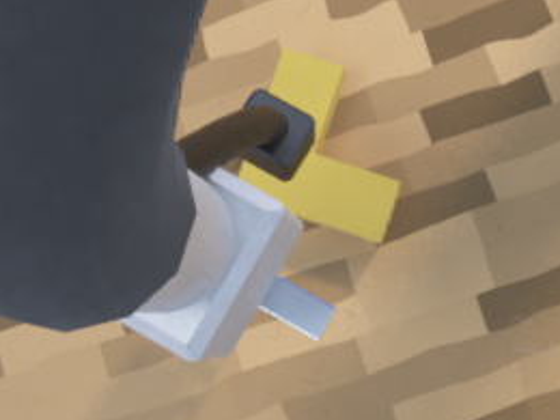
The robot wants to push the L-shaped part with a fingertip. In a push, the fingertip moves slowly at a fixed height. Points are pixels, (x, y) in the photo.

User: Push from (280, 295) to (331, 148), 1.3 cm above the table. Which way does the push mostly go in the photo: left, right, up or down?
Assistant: up

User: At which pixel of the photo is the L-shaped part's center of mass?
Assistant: (311, 157)

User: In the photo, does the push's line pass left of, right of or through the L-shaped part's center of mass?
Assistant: Right of it

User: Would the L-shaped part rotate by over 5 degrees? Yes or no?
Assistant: Yes
